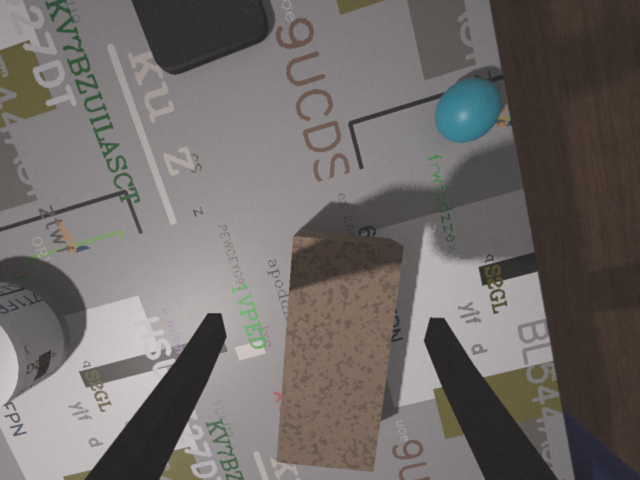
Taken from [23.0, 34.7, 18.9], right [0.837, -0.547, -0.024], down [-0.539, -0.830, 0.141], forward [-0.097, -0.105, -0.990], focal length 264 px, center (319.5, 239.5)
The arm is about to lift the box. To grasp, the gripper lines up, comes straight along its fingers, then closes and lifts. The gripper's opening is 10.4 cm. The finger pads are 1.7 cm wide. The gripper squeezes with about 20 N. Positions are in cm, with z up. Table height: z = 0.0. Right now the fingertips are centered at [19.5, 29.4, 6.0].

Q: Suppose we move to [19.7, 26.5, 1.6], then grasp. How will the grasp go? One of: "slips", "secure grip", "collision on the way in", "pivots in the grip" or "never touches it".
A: secure grip

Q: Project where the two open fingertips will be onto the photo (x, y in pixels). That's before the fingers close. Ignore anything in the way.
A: [274, 327] and [425, 330]

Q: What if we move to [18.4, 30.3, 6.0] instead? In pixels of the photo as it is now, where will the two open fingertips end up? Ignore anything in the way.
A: [196, 321] and [397, 325]

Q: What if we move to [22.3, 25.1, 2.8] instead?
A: [317, 332] and [479, 335]
